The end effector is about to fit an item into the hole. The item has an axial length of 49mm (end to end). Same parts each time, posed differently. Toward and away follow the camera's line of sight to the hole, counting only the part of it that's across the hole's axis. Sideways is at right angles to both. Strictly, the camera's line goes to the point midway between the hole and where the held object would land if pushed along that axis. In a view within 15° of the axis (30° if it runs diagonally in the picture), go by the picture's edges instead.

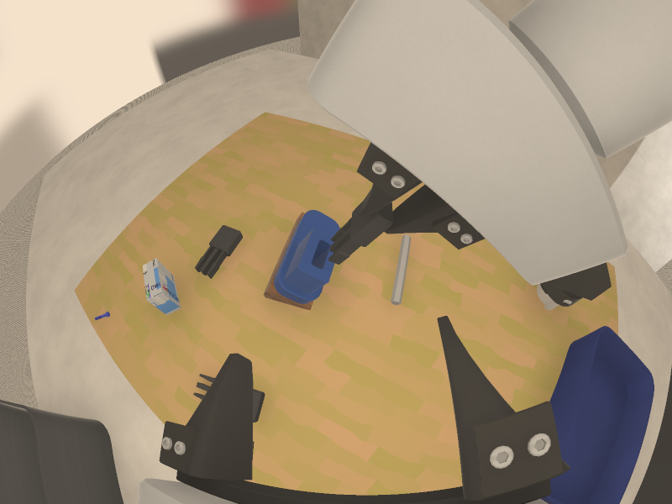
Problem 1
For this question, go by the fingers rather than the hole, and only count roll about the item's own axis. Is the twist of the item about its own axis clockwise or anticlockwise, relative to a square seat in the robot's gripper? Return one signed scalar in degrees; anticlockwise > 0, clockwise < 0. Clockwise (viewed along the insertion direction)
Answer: 10
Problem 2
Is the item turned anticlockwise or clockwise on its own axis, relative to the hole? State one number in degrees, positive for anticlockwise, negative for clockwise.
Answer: 7
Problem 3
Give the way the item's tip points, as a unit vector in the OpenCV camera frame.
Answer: [-0.50, 0.47, 0.73]
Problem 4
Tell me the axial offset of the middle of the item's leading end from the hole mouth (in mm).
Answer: 10.8 mm

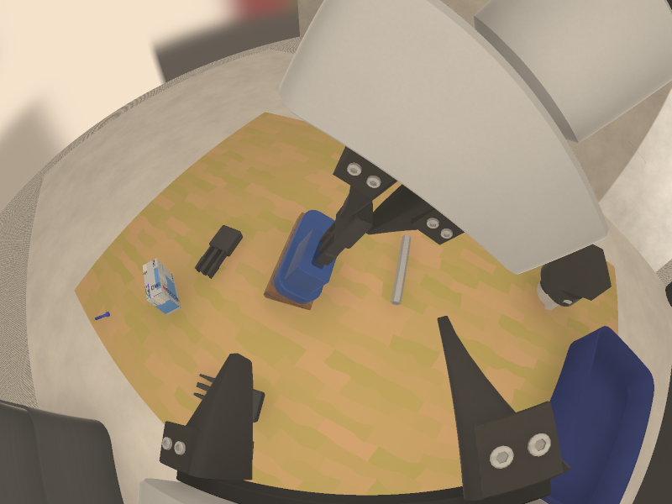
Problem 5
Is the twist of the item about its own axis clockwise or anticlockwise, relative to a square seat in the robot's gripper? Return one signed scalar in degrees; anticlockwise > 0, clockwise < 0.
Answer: 10
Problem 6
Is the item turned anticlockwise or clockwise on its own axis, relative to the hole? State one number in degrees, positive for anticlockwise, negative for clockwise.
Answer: 10
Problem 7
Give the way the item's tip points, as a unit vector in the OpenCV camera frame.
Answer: [-0.44, 0.47, 0.76]
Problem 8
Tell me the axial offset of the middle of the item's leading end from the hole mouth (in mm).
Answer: 4.1 mm
